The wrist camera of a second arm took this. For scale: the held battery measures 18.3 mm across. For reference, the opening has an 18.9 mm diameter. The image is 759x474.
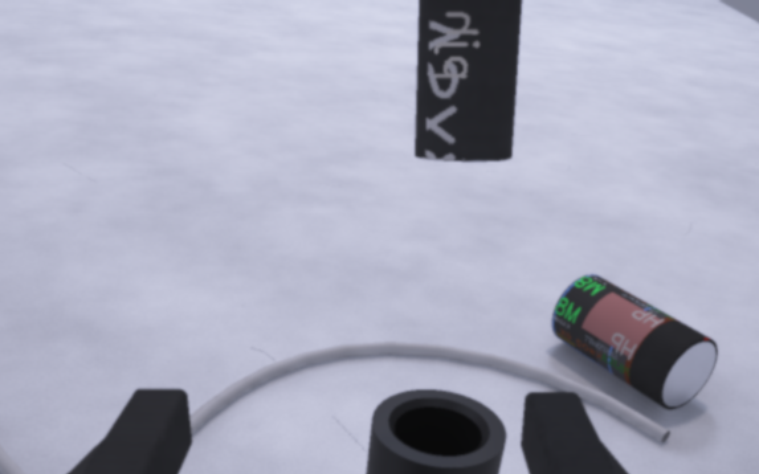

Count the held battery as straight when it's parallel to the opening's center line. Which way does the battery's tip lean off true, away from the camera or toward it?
Toward
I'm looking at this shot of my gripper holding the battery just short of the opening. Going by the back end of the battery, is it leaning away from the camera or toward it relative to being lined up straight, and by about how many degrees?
Away from the camera, 12.5°
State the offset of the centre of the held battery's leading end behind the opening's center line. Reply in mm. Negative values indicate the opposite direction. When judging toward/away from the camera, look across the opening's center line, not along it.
9.8
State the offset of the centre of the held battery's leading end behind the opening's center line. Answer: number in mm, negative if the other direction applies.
9.8
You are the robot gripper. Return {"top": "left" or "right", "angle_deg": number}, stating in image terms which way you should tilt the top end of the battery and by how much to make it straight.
{"top": "right", "angle_deg": 6.2}
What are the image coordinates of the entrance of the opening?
(439, 425)
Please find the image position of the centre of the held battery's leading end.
(463, 158)
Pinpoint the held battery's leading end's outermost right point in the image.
(512, 159)
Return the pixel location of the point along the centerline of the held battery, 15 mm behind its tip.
(467, 73)
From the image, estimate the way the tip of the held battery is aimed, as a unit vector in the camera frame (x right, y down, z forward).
[-0.01, 0.94, 0.34]
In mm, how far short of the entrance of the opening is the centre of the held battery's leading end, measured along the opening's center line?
54.3 mm
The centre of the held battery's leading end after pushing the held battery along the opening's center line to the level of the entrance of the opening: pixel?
(427, 399)
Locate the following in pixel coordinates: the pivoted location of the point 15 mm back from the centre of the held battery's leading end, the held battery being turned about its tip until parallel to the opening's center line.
(475, 75)
